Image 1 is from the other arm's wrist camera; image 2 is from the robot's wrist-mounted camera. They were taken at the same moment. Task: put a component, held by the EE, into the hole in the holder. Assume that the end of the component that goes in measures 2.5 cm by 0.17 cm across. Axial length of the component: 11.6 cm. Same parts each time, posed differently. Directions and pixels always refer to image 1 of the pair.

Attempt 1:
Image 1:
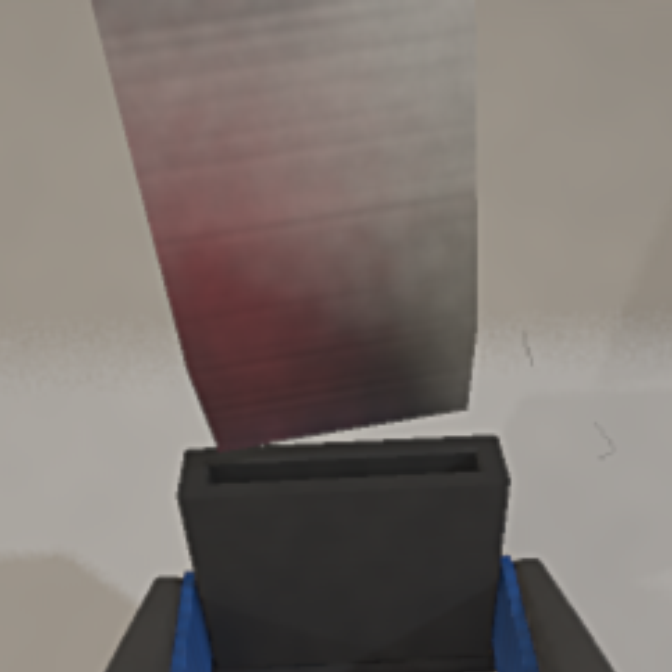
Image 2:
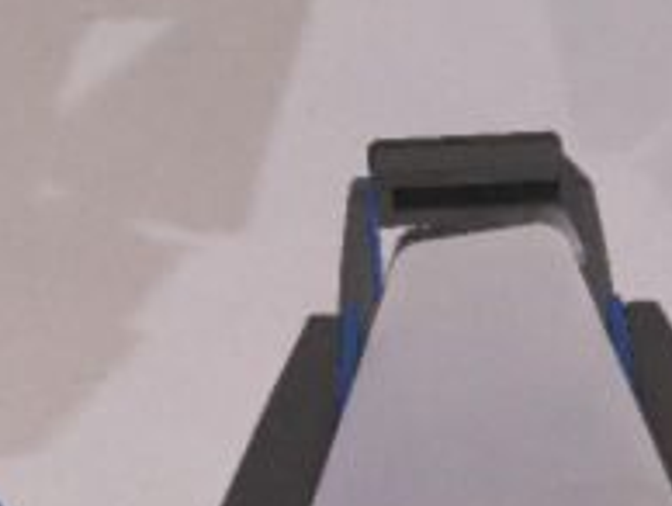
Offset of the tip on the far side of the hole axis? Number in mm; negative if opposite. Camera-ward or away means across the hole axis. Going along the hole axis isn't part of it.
-2.8
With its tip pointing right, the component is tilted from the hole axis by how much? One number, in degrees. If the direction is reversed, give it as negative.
4
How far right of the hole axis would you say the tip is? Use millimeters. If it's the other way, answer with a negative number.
0.2
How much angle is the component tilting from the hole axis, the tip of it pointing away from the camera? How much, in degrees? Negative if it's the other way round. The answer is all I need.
-3
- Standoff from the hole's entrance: 5.7 mm

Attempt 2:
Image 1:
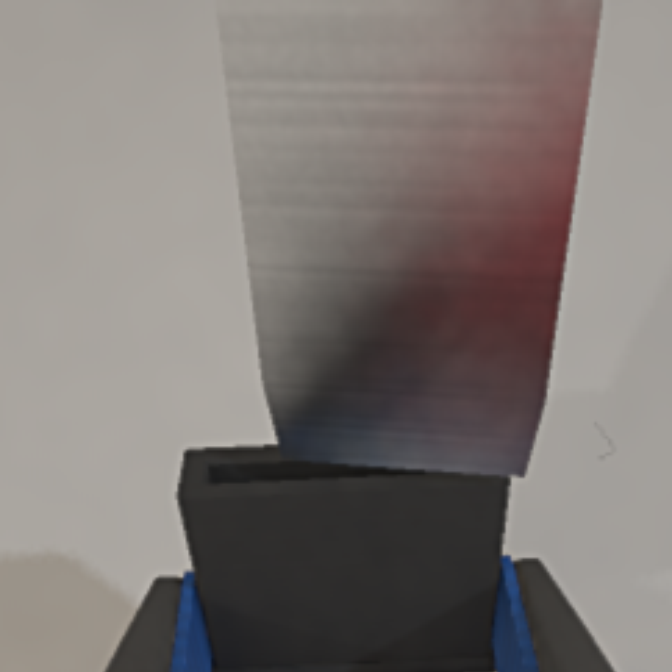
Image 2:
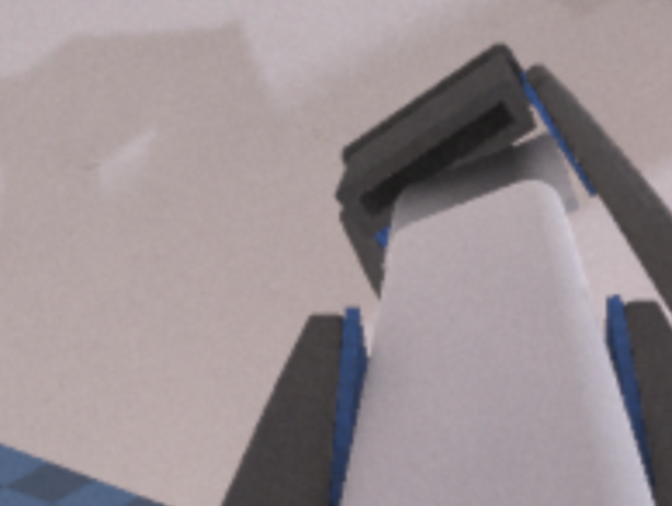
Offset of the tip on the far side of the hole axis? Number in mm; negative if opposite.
-3.1
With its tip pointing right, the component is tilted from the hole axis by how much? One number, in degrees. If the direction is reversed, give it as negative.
0
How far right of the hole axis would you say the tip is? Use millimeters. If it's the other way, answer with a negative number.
5.7
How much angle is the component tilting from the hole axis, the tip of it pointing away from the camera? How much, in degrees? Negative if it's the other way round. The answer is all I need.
0
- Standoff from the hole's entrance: 1.8 mm

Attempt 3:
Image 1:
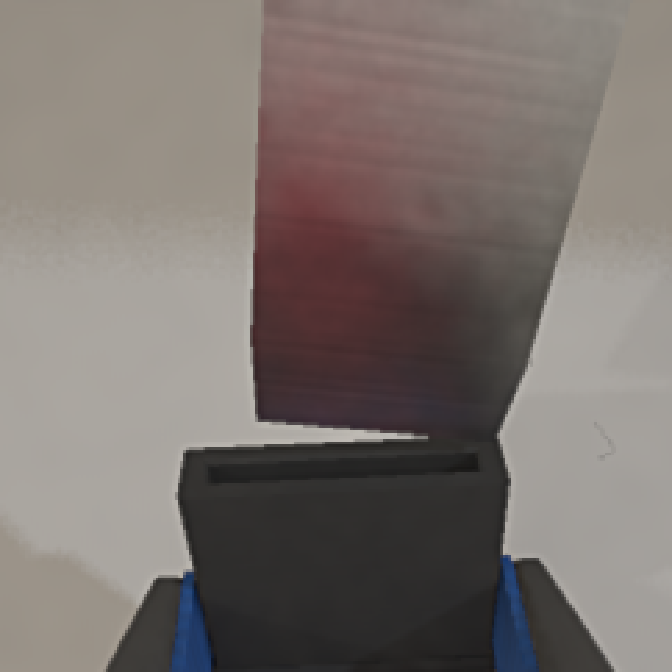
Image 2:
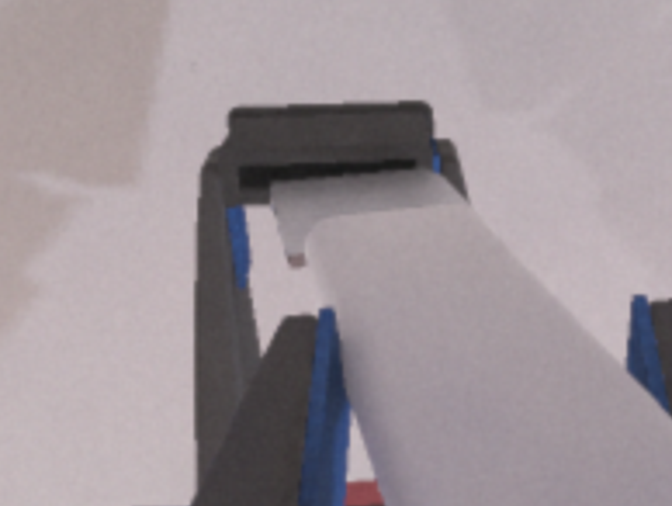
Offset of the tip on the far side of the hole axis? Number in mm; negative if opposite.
0.4
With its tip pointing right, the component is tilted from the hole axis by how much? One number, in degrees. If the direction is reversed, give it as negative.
-9
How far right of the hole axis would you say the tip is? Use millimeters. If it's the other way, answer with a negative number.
3.5
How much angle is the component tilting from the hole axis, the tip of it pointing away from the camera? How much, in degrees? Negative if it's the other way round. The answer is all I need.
-1
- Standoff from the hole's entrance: 3.6 mm

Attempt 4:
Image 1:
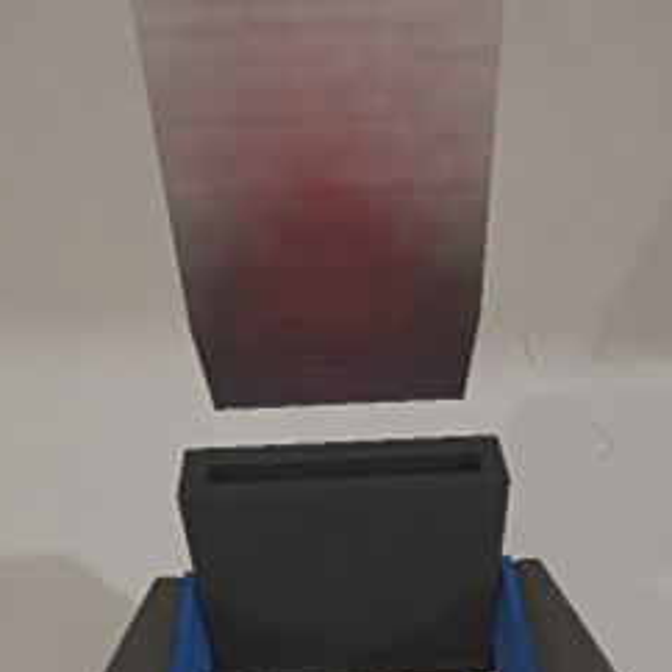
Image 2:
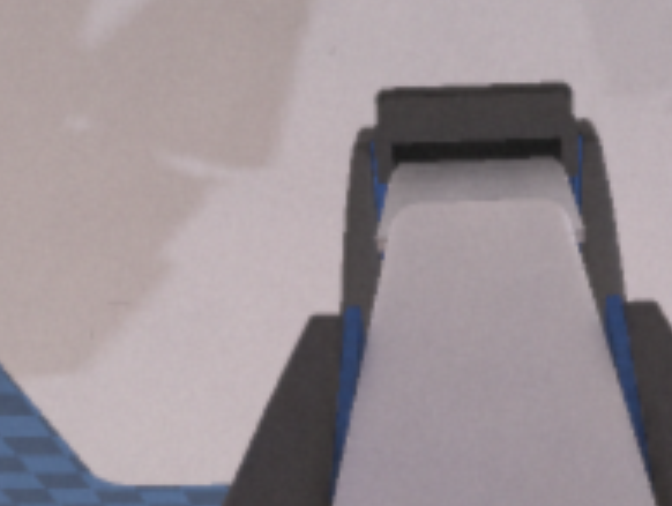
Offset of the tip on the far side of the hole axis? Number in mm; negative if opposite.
0.0
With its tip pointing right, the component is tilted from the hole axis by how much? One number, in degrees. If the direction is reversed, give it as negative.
0
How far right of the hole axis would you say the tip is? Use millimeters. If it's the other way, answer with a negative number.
0.0
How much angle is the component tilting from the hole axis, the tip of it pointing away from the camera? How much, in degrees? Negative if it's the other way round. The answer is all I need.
0
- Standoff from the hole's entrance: 6.8 mm

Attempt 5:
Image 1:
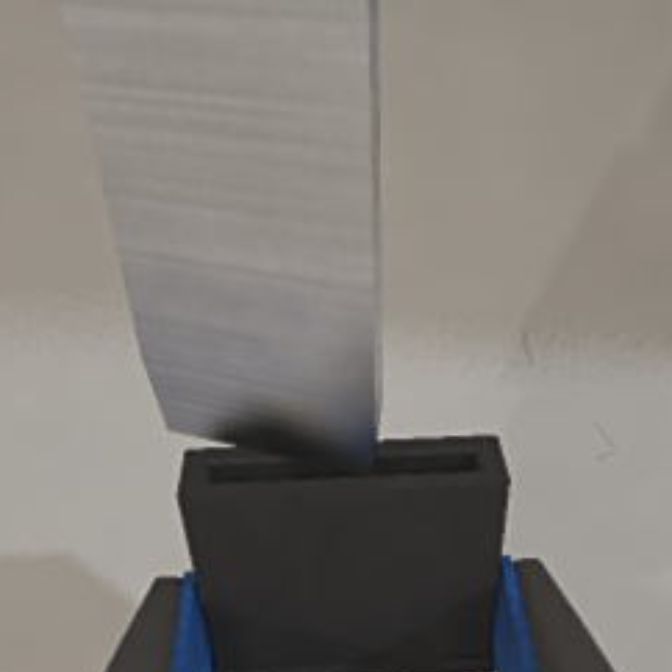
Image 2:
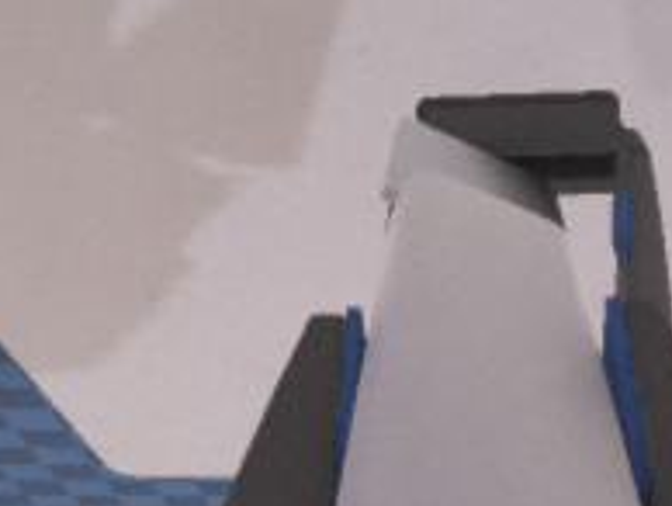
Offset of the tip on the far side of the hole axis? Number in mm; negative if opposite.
3.4
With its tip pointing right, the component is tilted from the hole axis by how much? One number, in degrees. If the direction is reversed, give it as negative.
0
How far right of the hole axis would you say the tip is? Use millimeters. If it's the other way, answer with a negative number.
-7.5
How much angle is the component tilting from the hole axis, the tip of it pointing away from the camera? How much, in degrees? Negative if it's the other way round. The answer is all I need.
0
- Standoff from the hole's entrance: 0.1 mm

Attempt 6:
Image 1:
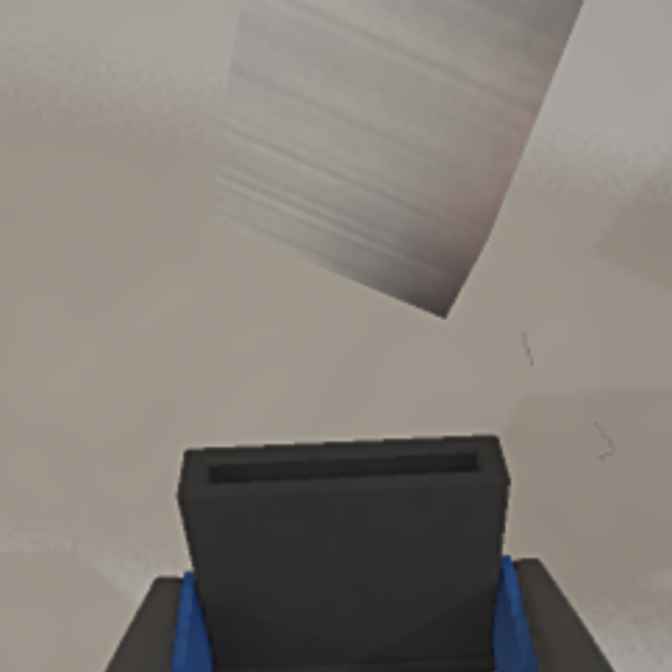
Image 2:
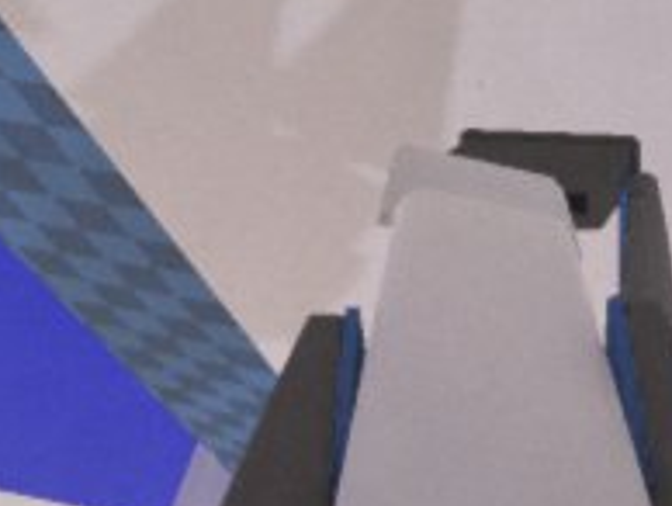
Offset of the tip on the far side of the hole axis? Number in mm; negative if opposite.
9.9
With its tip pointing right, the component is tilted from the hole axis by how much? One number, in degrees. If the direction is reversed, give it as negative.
-19
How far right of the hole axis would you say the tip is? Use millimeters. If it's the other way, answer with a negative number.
0.0
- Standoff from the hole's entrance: 15.0 mm
